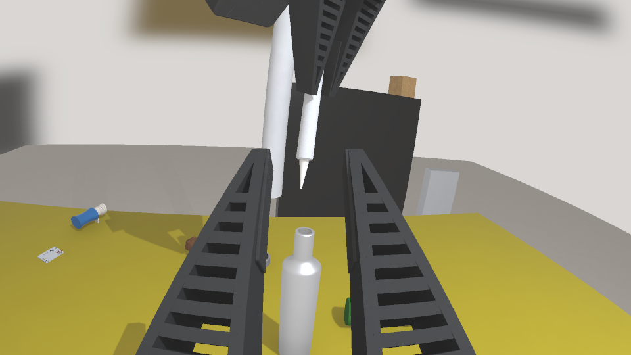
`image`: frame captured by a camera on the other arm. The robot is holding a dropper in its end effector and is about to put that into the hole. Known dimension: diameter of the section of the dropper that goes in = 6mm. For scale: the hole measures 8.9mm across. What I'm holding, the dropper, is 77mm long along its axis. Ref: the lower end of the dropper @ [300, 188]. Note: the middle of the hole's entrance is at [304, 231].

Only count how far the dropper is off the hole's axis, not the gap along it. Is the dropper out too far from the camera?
Yes
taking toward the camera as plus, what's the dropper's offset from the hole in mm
-4.3 mm
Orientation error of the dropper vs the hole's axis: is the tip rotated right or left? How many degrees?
2 deg left
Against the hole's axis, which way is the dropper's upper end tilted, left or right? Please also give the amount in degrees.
2 deg right
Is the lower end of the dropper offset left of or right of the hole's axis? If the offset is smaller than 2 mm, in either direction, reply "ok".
left
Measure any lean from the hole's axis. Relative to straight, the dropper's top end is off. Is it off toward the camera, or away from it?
away
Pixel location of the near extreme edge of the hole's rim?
[304, 234]
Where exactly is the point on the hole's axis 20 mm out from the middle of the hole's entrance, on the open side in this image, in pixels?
[307, 201]
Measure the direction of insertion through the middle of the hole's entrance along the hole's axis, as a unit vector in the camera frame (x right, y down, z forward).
[-0.10, 0.96, 0.28]
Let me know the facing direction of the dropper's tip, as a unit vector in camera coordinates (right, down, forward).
[-0.12, 0.99, 0.00]
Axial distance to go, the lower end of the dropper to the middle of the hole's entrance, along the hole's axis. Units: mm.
26.4 mm
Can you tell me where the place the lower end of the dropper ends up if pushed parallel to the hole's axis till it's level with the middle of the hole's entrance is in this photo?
[297, 227]
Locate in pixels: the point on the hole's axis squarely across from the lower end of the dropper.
[308, 191]
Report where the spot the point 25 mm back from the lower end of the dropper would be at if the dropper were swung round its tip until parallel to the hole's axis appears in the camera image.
[304, 148]
